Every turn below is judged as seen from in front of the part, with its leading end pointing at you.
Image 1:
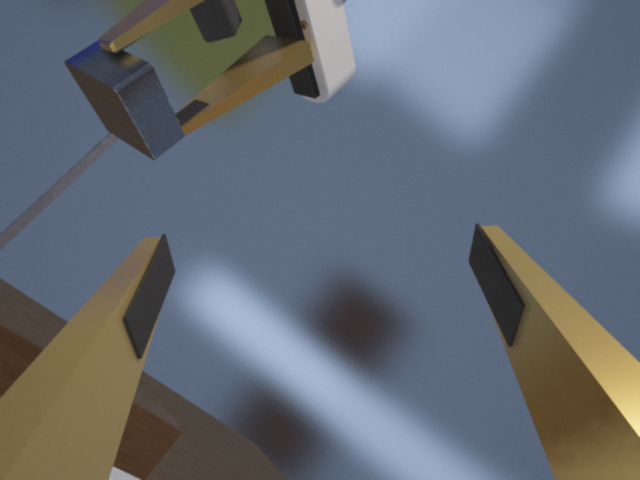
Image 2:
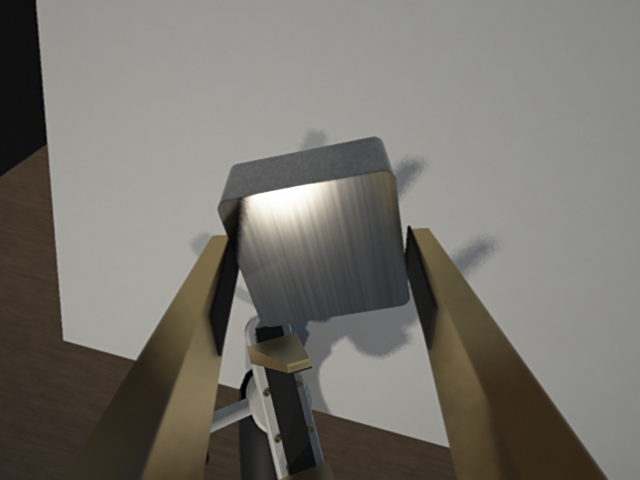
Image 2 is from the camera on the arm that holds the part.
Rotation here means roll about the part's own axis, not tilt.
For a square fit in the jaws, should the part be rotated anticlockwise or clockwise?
anticlockwise
